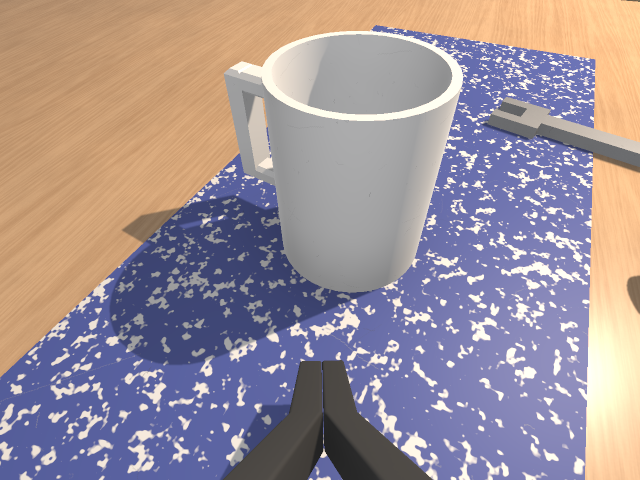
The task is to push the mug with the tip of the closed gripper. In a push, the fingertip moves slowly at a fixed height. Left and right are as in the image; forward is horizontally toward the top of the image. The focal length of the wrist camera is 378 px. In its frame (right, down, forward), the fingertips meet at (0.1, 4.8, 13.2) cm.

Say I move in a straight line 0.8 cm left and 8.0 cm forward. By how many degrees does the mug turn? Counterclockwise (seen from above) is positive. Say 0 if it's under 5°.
-20
